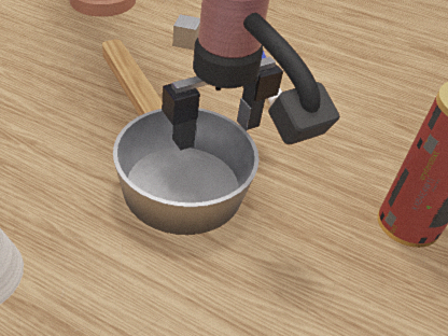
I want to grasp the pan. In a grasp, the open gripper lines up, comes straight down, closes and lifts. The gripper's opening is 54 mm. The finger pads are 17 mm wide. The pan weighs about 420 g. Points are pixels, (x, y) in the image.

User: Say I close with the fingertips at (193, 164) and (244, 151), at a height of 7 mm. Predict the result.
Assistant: It swings in the fingers, since they grip too far from its center of mass.
